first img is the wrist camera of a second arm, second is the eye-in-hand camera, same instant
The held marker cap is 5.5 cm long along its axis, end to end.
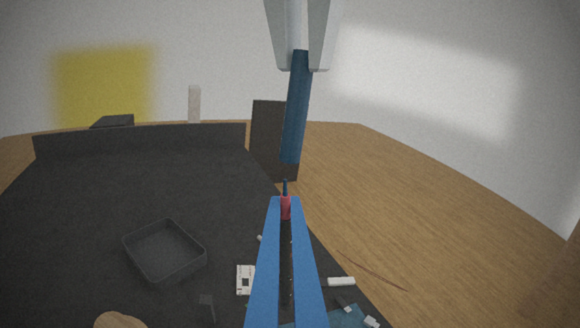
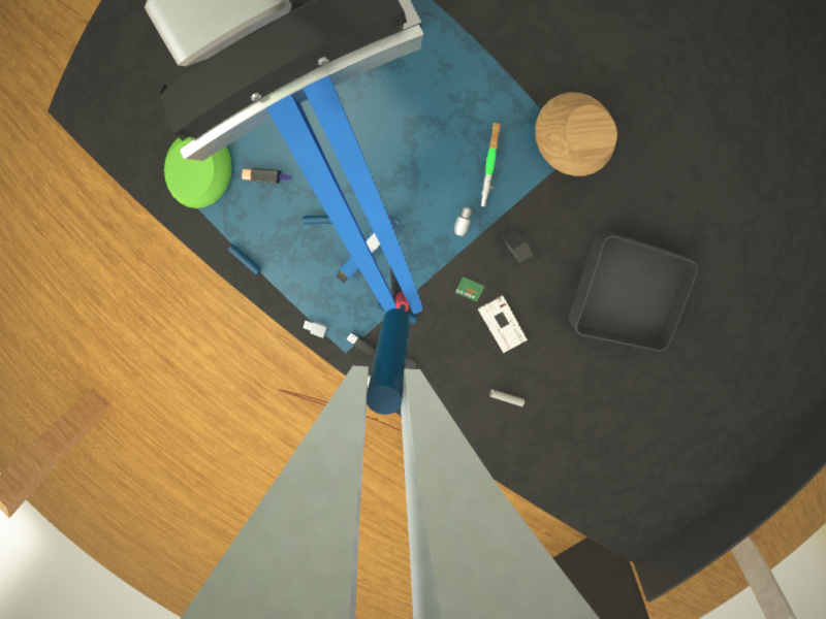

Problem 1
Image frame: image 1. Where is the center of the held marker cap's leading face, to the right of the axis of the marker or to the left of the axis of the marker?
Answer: right
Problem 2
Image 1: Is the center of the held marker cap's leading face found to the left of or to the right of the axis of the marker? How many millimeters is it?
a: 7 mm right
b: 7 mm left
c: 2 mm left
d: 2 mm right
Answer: d
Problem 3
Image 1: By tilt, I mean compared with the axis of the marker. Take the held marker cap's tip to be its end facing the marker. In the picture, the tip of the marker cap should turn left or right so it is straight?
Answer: right
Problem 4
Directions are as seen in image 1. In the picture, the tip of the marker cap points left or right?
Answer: left
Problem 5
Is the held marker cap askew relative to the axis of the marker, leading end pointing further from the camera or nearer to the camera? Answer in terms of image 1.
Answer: nearer
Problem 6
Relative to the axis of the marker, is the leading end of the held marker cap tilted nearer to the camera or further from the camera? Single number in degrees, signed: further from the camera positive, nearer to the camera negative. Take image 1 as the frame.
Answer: -3.8
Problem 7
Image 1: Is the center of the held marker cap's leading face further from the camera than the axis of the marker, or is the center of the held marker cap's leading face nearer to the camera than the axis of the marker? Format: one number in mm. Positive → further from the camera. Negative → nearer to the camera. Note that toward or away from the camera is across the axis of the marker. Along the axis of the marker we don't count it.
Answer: -3
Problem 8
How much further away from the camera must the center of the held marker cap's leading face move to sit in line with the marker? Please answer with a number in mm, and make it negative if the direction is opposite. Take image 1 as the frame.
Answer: 3
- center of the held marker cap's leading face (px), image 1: (289, 160)
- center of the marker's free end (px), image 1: (285, 179)
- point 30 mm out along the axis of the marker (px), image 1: (284, 126)
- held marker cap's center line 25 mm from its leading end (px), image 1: (296, 112)
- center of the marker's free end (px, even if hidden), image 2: (403, 314)
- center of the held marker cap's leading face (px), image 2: (396, 319)
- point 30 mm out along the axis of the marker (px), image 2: (406, 339)
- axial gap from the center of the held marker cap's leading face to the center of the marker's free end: 13 mm
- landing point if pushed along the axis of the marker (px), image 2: (395, 310)
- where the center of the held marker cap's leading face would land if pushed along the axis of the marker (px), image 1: (289, 182)
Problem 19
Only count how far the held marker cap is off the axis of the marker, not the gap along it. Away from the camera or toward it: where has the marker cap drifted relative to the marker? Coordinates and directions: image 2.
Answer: Toward it
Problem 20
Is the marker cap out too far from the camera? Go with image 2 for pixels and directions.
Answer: No
